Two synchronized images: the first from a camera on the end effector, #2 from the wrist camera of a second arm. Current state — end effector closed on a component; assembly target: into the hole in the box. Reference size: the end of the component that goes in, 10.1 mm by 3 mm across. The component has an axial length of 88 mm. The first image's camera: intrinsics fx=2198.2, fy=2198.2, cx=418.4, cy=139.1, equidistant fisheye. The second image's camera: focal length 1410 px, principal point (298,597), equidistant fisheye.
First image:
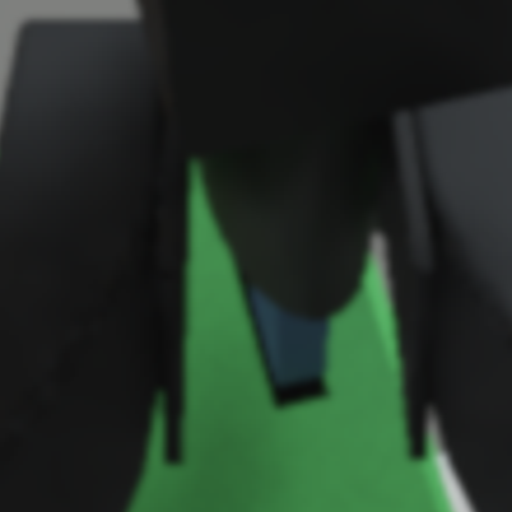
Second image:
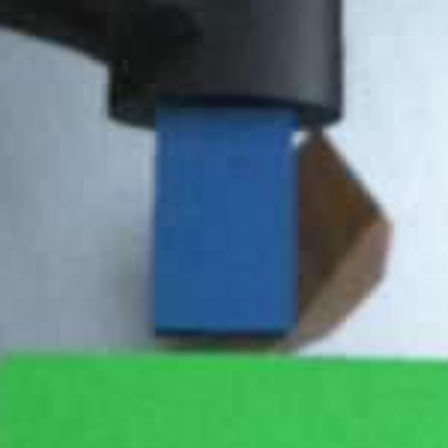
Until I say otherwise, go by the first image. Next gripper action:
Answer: It's lined up and straight, so guide it straight in.

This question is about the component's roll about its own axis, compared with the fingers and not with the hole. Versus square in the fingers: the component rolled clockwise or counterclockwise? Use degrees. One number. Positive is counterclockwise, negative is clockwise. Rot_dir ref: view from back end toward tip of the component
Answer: 13.8
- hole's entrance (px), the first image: (280,325)
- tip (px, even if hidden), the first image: (279,307)
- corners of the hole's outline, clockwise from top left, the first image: (230,257), (284,244), (330,396), (275,410)
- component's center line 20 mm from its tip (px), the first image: (282,142)
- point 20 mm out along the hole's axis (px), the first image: (281,166)
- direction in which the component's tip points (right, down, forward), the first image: [-0.06, 0.49, 0.87]
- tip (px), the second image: (221,333)
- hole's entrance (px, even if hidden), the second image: (221,371)
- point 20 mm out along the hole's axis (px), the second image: (226,109)
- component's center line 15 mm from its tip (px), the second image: (224,137)
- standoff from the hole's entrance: 2.7 mm
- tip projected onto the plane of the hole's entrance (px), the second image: (220,371)
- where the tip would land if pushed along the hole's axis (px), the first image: (279,326)
